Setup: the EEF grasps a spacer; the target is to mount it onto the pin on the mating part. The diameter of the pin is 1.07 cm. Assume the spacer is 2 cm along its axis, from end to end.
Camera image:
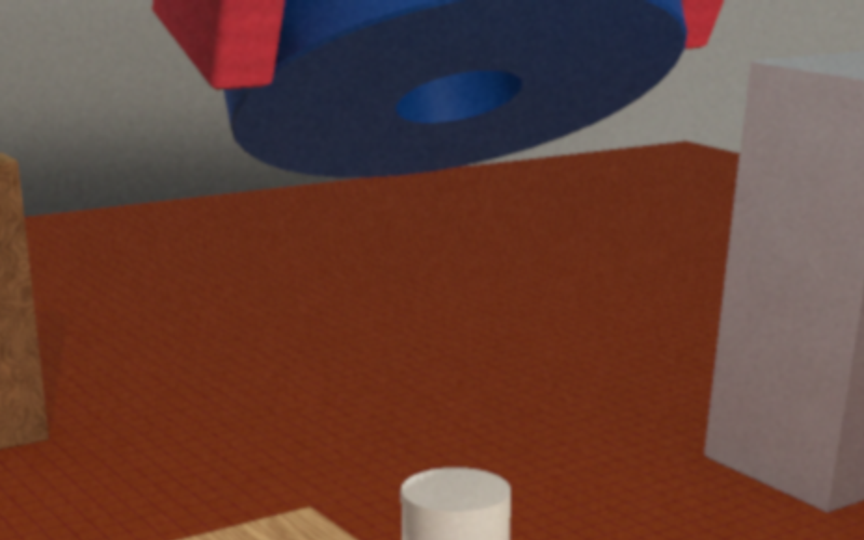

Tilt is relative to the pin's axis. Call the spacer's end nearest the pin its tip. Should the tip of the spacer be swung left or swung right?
It should be swung left.

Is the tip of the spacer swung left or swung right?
It's swung right.

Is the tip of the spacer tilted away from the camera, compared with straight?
No

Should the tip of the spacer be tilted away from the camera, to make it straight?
Yes

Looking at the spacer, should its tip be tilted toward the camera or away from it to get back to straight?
away
